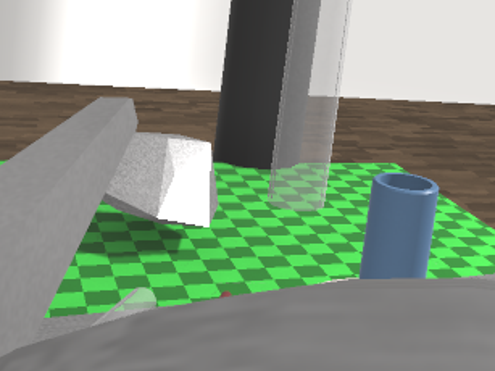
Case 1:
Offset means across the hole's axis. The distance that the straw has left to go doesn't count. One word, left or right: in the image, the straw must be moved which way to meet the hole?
right
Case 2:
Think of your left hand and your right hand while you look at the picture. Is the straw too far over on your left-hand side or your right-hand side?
It's too far over on the left-hand side.
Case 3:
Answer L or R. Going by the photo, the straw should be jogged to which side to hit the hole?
R
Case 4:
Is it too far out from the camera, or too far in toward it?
Too far in toward the camera, 27.6 mm.
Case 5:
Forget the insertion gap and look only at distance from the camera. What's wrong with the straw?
Too close to the camera.
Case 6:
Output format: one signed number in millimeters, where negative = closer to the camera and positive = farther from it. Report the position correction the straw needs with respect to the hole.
27.6
